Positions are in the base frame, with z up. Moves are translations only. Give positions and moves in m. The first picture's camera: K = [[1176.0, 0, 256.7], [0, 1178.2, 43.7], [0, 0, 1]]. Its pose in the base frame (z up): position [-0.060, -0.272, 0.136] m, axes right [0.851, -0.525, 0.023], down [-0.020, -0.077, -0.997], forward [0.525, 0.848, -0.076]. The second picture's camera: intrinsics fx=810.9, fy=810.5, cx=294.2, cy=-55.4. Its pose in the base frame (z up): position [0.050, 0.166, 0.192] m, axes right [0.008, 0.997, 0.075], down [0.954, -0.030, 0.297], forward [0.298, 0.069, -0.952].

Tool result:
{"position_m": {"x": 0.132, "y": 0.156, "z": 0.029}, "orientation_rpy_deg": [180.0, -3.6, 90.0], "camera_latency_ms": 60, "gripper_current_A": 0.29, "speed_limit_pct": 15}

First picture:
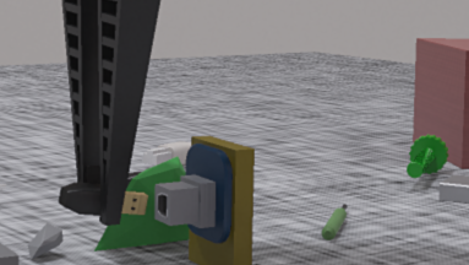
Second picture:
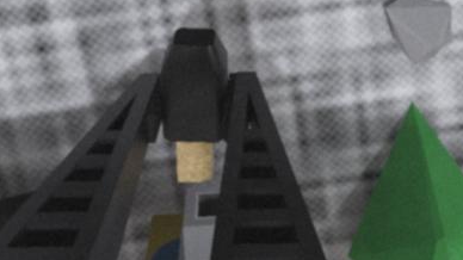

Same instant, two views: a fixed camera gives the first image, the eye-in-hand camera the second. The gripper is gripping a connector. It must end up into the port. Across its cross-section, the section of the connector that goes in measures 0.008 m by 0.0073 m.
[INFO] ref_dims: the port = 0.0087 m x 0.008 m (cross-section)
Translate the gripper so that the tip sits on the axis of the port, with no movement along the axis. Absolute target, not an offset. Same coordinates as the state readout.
{"x": 0.132, "y": 0.160, "z": 0.027}
